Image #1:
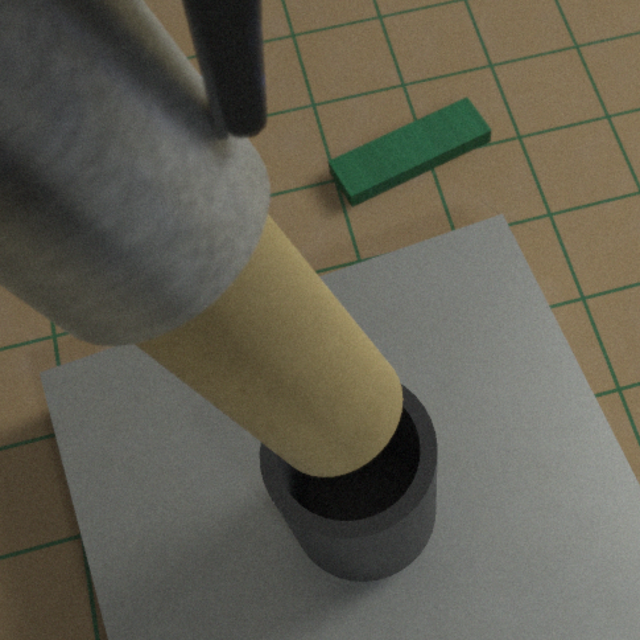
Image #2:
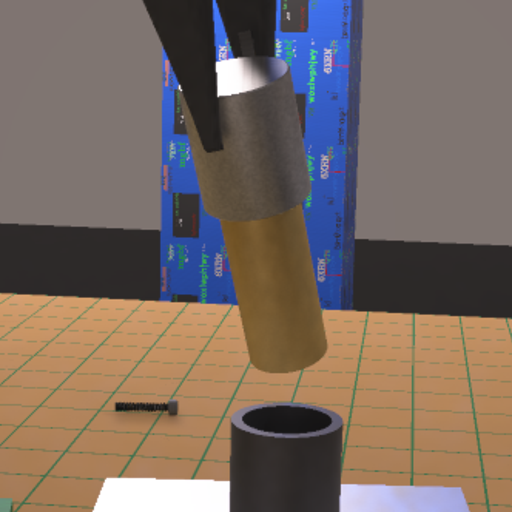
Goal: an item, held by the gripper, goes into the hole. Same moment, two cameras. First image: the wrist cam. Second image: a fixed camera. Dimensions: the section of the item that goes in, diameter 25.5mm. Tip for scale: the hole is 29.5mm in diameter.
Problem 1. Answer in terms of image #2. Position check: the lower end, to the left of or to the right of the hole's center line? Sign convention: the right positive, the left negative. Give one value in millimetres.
-0.1

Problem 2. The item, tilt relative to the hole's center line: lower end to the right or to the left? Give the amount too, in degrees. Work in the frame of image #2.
11° right

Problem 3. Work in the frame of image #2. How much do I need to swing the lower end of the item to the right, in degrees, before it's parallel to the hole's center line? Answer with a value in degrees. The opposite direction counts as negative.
-11

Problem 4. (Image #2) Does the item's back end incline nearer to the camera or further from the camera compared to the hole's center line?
Nearer

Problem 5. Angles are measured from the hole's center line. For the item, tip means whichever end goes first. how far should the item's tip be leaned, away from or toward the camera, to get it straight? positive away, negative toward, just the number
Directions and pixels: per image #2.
-17°

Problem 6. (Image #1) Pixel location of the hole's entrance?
[348, 450]

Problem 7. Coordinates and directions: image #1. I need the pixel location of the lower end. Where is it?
[337, 410]

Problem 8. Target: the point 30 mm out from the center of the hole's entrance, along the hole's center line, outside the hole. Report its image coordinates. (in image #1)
[334, 395]

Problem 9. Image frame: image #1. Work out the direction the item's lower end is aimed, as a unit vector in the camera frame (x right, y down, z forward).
[0.32, 0.42, 0.85]

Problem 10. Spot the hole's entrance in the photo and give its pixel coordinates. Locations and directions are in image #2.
[287, 419]

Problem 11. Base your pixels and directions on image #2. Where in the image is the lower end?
[288, 351]

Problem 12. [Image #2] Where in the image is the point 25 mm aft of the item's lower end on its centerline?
[275, 284]

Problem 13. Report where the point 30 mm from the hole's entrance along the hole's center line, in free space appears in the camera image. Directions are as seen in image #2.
[289, 329]

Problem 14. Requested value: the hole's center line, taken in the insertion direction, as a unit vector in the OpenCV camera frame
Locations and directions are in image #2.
[-0.03, 0.99, 0.16]

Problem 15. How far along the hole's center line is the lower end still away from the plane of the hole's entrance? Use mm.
22.8 mm

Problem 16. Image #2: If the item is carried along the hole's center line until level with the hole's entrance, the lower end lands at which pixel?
[286, 419]

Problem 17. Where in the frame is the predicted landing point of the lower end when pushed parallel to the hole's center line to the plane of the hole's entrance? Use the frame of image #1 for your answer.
[347, 450]

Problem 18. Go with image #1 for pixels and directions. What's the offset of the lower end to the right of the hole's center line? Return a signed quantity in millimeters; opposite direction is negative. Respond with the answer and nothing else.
-0.2
